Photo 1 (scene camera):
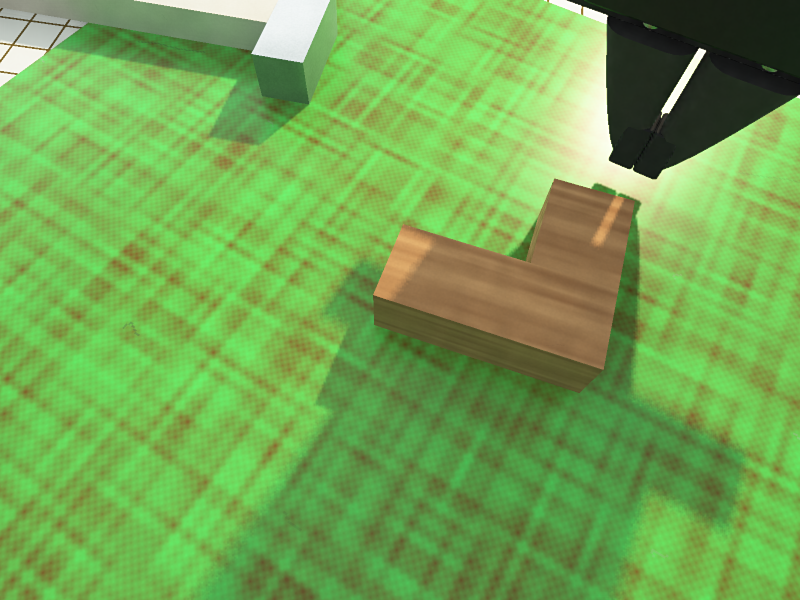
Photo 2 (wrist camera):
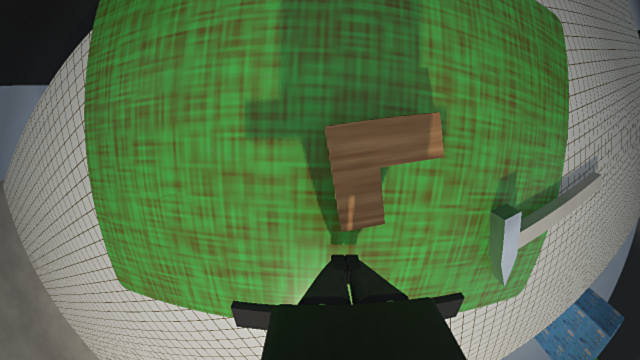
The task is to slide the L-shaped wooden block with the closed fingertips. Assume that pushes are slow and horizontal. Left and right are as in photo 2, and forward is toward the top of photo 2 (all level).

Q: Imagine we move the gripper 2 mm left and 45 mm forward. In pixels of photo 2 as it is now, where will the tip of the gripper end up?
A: (343, 204)

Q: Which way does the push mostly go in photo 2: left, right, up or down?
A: up

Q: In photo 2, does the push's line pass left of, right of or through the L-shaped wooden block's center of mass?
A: Left of it

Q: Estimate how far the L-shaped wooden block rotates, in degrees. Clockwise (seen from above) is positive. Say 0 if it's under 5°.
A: 10

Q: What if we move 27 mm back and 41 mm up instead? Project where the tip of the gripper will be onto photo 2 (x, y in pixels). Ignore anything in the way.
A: (347, 327)
